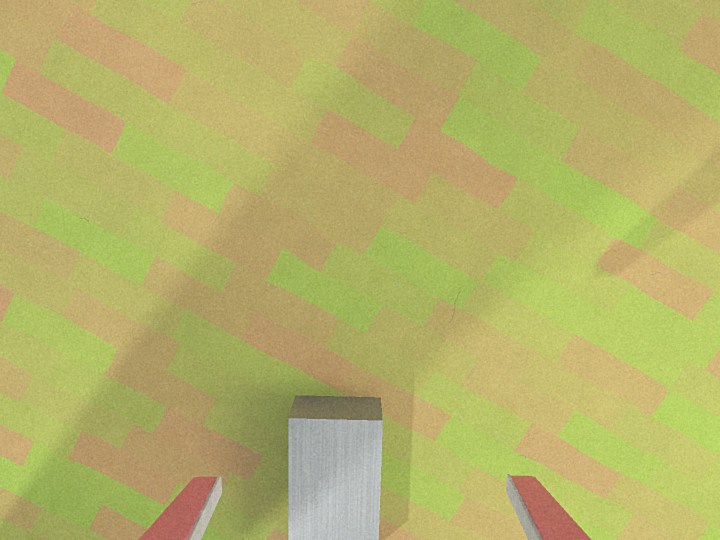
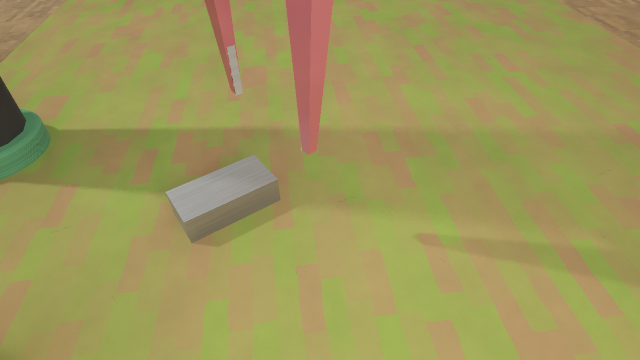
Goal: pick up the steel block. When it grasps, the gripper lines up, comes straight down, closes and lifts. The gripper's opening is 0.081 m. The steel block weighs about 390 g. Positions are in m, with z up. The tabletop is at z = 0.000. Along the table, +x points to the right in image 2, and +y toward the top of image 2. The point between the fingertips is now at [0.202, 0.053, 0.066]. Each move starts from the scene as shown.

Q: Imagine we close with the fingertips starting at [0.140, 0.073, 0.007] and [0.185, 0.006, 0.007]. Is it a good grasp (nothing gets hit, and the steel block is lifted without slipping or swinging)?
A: Yes

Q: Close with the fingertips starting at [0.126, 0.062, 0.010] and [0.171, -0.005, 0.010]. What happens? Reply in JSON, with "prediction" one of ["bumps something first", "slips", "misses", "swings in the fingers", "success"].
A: {"prediction": "success"}

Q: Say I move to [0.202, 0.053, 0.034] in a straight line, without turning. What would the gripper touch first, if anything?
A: Nothing

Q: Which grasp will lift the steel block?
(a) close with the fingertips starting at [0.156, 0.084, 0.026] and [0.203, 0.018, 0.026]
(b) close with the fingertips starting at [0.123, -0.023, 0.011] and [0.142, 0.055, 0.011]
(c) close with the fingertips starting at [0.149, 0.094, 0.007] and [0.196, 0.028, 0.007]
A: (c)

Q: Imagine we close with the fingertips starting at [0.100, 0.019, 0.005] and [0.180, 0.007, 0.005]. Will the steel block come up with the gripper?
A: No.

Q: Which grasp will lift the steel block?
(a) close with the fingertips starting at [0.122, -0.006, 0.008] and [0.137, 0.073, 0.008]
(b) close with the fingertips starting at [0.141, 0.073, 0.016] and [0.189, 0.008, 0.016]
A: (b)

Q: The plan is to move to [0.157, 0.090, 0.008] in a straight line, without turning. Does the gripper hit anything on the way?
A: Yes

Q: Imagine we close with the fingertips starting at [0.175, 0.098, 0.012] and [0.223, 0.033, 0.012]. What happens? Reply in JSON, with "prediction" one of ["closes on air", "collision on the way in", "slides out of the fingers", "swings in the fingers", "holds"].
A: {"prediction": "closes on air"}

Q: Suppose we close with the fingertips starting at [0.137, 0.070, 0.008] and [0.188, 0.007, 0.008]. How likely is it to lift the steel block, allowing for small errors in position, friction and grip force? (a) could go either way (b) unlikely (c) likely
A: c

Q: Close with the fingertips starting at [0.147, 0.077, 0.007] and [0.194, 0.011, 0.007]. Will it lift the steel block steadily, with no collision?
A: Yes

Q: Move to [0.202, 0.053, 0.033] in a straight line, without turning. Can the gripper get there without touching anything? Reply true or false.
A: true
